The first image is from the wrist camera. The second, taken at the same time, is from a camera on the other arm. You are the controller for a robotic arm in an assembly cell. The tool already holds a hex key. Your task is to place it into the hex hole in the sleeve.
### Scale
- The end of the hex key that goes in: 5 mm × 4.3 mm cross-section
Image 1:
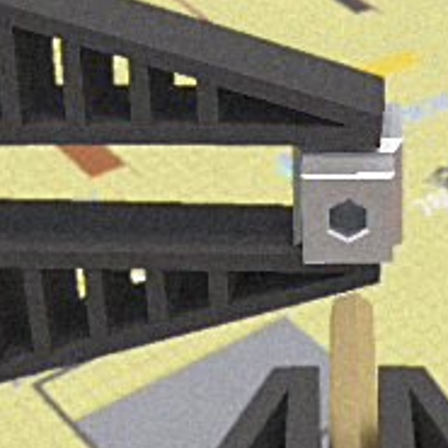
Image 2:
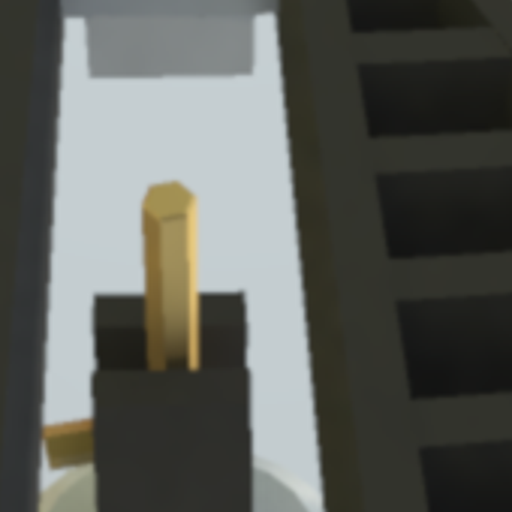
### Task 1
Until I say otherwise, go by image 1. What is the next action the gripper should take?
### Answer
Twist the hex key 12 deg counterclockwise, as seen from its back end. Then push it straight in.
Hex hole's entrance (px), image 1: (348, 220)
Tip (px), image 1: (351, 309)
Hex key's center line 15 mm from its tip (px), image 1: (352, 382)
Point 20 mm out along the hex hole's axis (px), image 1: (349, 297)
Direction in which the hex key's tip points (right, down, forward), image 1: [-0.04, -0.45, 0.89]
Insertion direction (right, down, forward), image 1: [-0.04, -0.45, 0.89]
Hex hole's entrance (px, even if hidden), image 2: (170, 27)
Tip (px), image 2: (168, 199)
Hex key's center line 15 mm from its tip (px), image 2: (171, 295)
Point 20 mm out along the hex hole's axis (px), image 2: (173, 187)
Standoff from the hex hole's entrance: 22.0 mm
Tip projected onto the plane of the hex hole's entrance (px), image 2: (164, 25)
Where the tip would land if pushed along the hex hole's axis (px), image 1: (349, 223)
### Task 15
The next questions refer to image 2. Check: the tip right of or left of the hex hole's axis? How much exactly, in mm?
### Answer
Left, 0.4 mm
